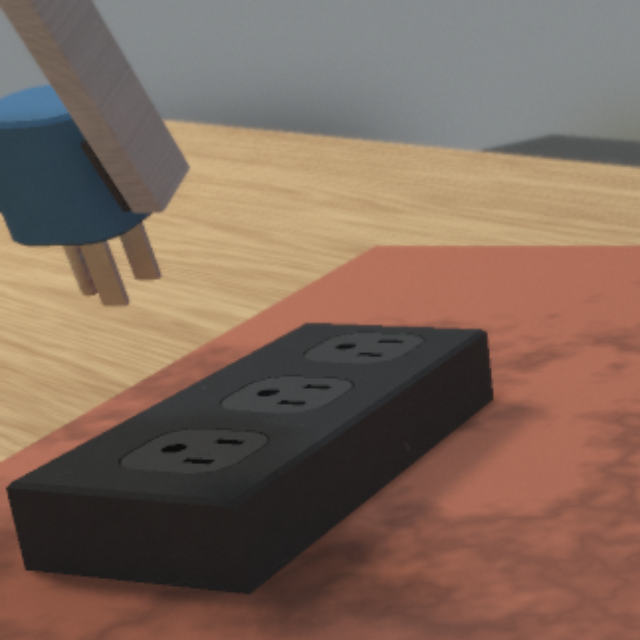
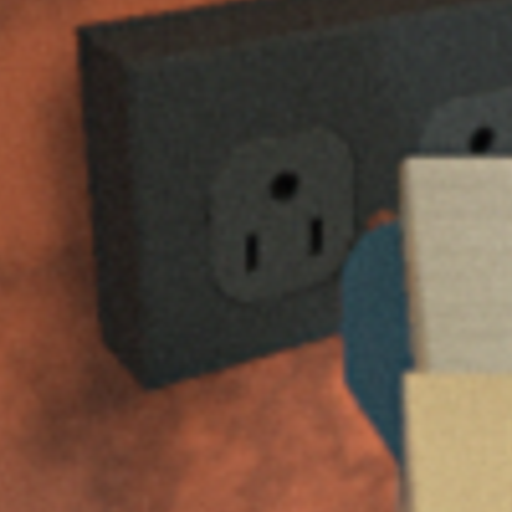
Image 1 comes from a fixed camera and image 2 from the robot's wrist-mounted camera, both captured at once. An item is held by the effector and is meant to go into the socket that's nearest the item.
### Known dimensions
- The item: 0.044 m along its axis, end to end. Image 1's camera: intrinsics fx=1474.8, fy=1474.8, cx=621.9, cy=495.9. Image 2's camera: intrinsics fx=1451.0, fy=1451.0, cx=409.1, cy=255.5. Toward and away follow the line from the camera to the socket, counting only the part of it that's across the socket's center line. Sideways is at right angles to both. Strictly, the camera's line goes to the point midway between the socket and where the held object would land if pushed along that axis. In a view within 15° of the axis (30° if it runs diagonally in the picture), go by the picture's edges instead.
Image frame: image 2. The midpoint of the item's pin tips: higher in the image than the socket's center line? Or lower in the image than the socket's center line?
higher

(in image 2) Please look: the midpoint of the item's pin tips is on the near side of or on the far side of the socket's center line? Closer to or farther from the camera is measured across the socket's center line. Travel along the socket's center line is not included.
near side

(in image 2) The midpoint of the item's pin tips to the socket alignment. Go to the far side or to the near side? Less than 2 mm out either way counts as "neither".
far side

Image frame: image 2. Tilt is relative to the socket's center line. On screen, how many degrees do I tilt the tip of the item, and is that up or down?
7°, down

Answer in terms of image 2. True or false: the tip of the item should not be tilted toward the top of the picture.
True

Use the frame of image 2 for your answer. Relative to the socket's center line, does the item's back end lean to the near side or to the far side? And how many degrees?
near side, 10 degrees

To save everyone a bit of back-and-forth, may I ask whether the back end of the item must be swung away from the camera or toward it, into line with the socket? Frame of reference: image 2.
Away
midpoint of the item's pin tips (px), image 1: (114, 292)
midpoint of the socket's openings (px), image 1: (195, 450)
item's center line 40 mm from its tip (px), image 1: (48, 118)
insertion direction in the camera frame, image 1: [0.06, 0.92, 0.38]
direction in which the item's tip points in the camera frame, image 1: [0.16, 0.83, 0.54]
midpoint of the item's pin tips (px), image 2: (382, 261)
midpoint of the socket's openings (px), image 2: (284, 217)
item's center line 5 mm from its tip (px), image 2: (394, 275)
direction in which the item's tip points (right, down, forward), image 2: [-0.36, -0.41, 0.84]
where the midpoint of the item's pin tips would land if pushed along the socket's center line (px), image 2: (260, 167)
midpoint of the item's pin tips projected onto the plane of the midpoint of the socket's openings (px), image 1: (146, 454)
